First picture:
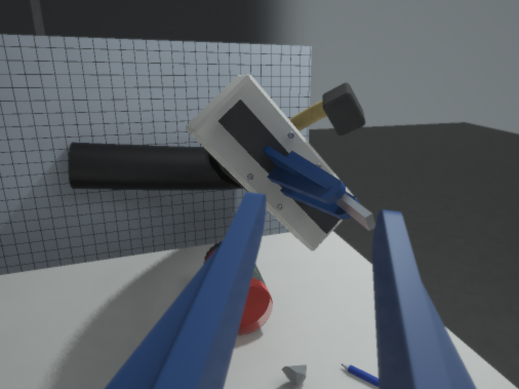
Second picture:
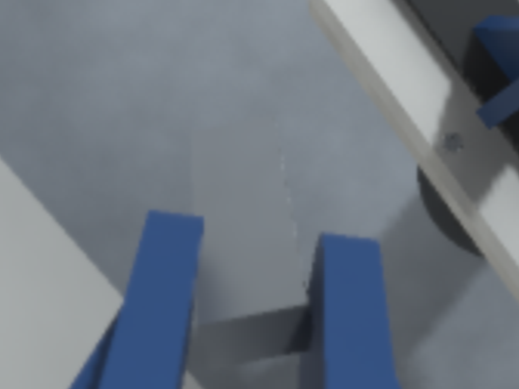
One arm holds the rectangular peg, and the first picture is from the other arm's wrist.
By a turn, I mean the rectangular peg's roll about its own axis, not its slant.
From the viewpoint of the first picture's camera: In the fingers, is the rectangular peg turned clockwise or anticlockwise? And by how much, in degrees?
Clockwise, 18.5°
